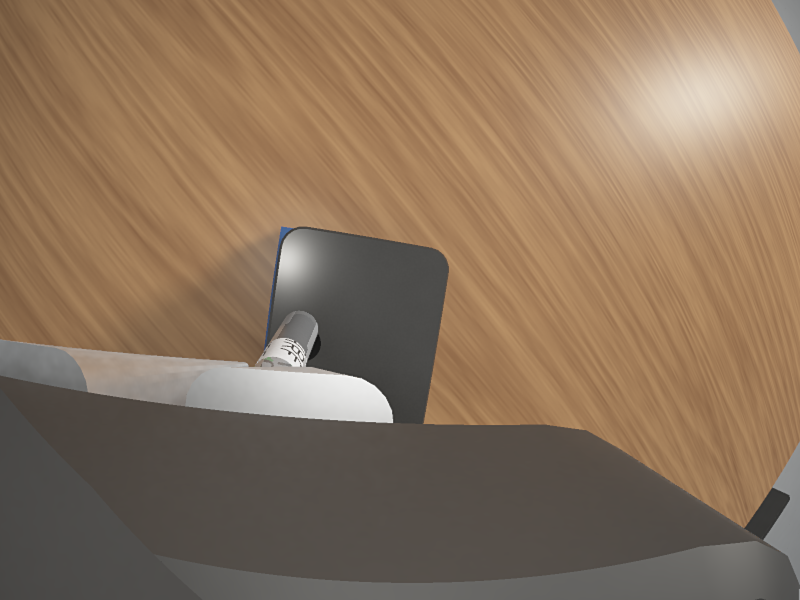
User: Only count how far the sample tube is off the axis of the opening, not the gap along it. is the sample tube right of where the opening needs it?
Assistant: no
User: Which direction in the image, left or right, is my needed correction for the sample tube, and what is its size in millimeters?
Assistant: Right, 1 mm
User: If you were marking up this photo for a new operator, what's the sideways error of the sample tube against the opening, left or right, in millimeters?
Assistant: Left, 1 mm
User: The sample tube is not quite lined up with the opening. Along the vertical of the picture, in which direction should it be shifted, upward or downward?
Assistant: Downward
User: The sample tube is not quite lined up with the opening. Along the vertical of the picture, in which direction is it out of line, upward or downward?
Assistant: Upward
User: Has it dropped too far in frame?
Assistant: No
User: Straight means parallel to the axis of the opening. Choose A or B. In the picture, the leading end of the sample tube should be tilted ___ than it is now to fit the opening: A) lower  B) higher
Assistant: A
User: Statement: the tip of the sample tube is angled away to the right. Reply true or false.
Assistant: true
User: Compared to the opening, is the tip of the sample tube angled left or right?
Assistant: Right.
